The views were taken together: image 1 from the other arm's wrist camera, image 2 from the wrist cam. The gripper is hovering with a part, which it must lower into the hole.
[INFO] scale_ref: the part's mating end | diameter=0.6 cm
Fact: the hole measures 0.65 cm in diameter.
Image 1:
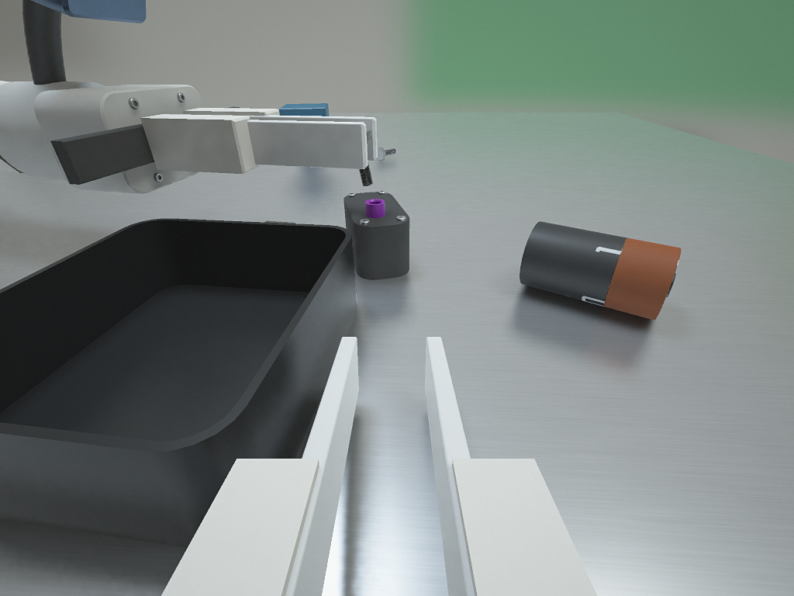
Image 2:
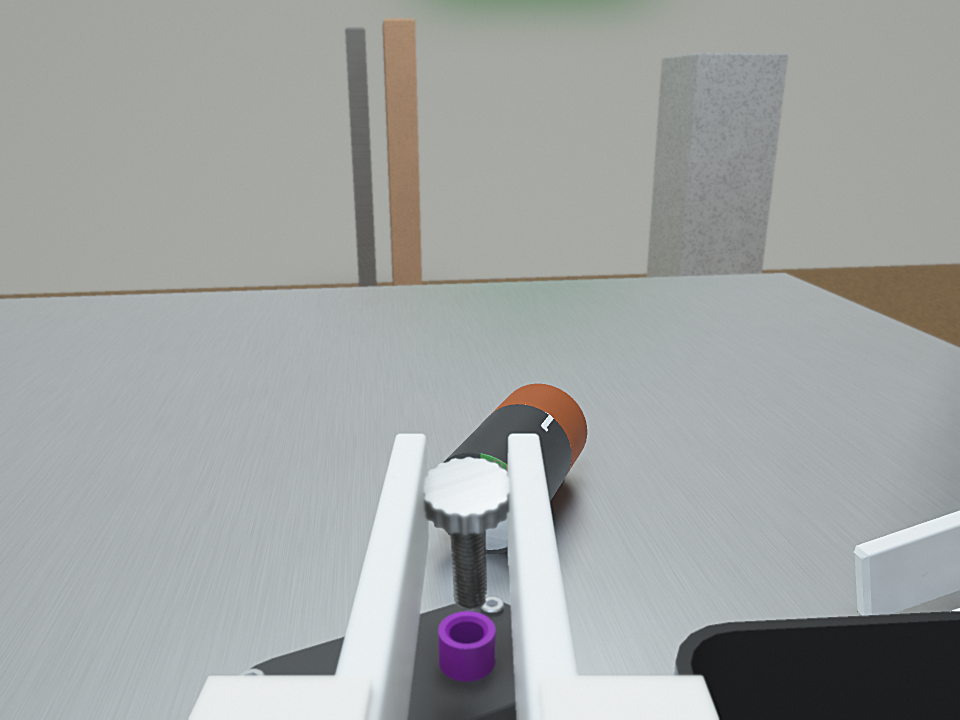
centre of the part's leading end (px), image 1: [367, 184]
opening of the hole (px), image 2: [466, 629]
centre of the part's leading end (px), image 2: [470, 598]
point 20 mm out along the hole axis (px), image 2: [466, 533]
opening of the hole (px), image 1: [374, 201]
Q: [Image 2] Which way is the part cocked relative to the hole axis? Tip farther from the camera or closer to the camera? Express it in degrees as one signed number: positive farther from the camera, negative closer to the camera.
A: 11
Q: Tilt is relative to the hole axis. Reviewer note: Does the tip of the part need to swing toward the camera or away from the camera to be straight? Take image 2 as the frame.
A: The tip needs to swing 11° toward the camera.
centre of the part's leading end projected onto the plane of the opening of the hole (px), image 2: [470, 641]
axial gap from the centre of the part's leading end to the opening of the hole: 9 mm
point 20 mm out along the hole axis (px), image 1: [373, 162]
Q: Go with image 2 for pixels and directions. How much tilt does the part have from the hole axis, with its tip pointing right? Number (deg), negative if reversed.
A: 1
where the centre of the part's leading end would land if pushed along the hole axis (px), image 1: [368, 202]
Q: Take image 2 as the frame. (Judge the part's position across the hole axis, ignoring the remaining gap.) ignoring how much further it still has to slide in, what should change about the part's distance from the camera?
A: make it farther
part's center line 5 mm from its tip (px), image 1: [365, 175]
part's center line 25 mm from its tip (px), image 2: [466, 485]
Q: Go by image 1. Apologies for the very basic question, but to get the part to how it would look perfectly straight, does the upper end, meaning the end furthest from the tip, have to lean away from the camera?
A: No
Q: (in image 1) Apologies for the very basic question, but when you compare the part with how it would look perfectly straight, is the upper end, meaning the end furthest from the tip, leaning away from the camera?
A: Yes
